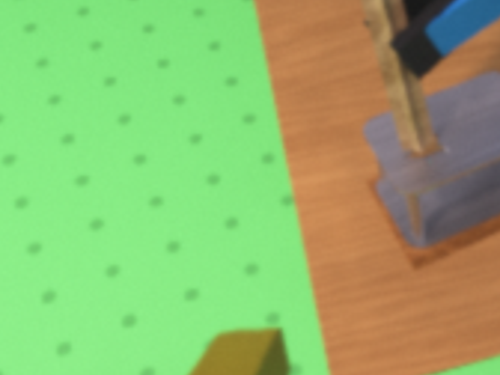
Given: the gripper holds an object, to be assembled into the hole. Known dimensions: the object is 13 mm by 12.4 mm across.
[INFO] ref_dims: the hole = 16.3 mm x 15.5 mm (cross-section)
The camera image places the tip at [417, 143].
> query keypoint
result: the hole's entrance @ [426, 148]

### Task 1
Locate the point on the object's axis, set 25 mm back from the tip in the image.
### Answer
[404, 91]

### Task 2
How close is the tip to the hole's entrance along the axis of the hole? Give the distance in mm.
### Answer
1.3 mm

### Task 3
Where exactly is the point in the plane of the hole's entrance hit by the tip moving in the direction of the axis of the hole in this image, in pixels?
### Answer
[418, 145]

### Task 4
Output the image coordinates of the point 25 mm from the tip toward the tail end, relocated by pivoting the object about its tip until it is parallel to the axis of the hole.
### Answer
[410, 97]

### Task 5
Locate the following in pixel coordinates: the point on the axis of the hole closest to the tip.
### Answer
[425, 145]

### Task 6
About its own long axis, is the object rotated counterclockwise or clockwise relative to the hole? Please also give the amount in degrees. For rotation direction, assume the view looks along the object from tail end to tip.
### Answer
Hard to tell from this view: somewhere between 2° counterclockwise and 30° counterclockwise. I'd look again from closer, or from another side.

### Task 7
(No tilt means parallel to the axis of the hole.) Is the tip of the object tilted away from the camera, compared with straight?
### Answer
No

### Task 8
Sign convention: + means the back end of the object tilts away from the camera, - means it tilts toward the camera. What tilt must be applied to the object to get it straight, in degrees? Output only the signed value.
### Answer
-9

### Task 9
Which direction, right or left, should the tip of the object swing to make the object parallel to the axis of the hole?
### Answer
Left

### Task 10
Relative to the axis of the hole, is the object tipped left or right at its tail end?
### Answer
Left

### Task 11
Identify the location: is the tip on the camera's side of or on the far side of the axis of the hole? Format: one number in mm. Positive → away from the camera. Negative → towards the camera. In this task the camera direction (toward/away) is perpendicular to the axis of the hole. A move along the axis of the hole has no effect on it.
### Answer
2.0
